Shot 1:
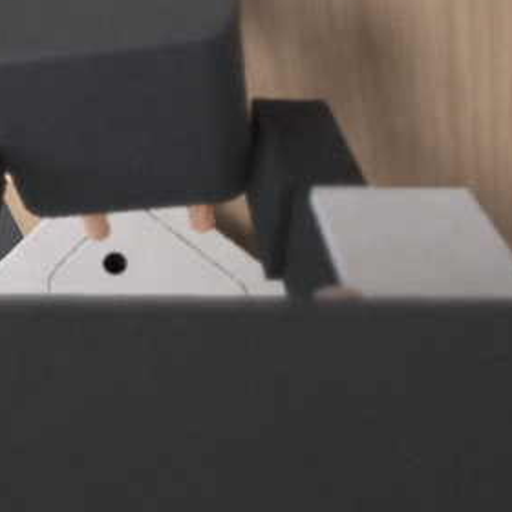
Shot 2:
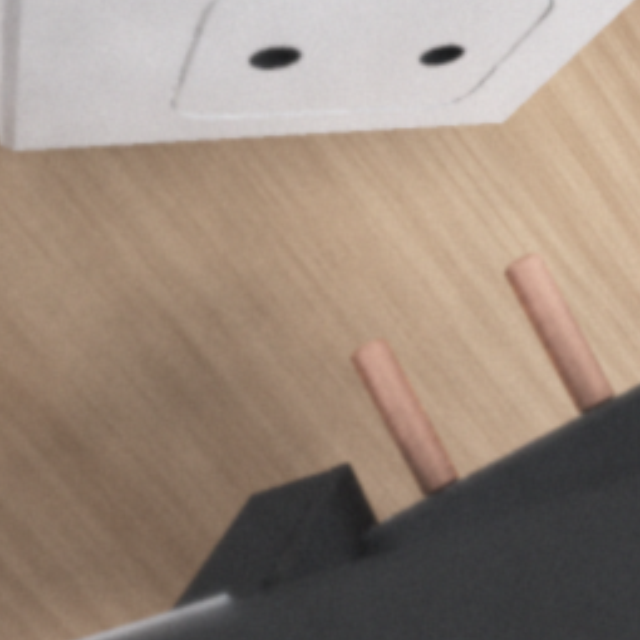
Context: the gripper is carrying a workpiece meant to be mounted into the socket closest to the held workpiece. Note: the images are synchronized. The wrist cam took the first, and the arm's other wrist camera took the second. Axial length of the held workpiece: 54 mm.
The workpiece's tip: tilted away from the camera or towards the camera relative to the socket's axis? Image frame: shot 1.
Towards
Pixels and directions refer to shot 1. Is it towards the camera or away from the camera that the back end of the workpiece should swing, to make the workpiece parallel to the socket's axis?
Towards
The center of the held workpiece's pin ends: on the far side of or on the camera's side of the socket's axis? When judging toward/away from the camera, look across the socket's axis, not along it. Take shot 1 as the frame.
Camera's side
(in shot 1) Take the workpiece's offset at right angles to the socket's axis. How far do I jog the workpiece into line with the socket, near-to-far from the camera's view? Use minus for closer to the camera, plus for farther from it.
+0.8 mm
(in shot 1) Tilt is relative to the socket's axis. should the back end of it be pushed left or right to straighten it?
right
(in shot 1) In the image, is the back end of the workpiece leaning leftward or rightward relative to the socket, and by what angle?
Leftward, 13.2°
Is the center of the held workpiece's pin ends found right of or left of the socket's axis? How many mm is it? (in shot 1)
1.6 mm left
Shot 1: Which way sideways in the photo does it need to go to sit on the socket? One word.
right
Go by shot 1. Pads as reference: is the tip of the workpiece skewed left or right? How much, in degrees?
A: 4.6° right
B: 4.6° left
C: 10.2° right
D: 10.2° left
C
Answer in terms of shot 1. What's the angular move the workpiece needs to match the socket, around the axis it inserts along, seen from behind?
39.5 degrees clockwise
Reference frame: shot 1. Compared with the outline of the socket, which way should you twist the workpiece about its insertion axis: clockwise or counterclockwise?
Twist it clockwise.
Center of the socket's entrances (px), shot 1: (148, 290)
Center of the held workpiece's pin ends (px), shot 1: (150, 228)
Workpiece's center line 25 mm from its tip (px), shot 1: (127, 142)
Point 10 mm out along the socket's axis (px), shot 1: (152, 270)
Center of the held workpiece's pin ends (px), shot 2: (442, 303)
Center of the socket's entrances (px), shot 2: (362, 56)
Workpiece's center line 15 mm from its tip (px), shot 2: (509, 428)
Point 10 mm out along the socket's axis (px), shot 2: (385, 145)
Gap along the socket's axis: 28.3 mm
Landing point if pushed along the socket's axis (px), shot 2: (375, 50)
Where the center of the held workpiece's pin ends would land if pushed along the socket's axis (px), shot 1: (140, 292)
